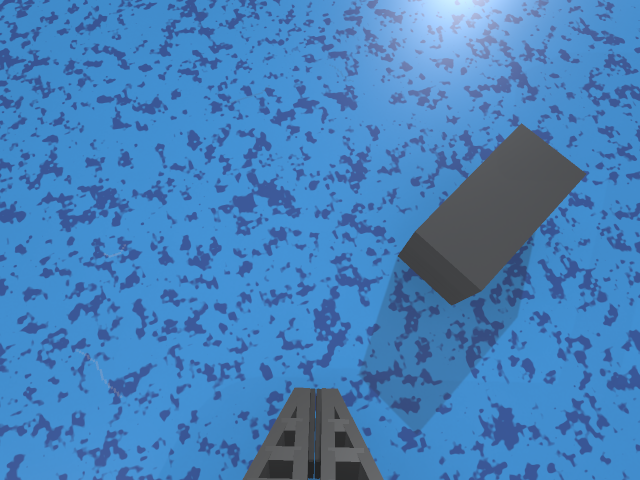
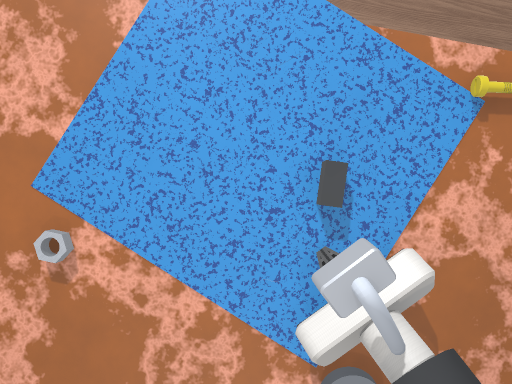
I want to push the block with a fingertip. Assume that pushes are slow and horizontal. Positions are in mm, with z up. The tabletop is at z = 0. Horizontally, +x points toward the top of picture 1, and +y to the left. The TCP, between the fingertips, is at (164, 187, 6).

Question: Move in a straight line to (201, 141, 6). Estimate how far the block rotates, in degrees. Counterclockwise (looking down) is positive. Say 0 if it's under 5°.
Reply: 13

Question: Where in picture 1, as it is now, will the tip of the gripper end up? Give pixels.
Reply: (461, 273)

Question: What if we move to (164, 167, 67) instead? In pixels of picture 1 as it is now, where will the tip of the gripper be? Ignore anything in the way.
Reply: (442, 420)
